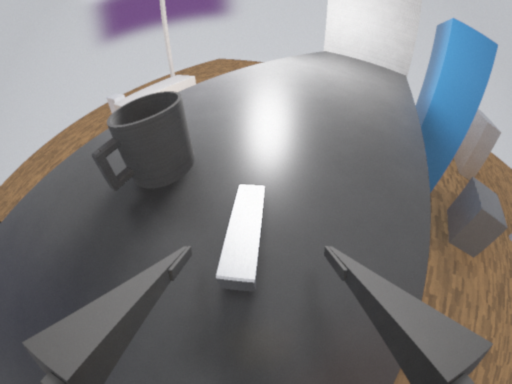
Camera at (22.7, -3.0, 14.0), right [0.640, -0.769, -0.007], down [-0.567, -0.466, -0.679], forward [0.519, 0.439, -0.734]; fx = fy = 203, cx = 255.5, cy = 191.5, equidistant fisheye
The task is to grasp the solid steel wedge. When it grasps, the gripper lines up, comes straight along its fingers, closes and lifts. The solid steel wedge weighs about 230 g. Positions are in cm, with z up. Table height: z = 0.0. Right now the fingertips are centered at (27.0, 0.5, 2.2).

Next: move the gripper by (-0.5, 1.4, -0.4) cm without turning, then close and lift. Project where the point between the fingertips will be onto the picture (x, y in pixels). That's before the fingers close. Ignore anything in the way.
(237, 247)

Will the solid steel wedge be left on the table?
No

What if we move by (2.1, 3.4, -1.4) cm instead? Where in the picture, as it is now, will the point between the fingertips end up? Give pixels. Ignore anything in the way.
(241, 216)

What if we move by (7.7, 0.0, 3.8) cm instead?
(326, 148)

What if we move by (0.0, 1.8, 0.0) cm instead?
(237, 237)
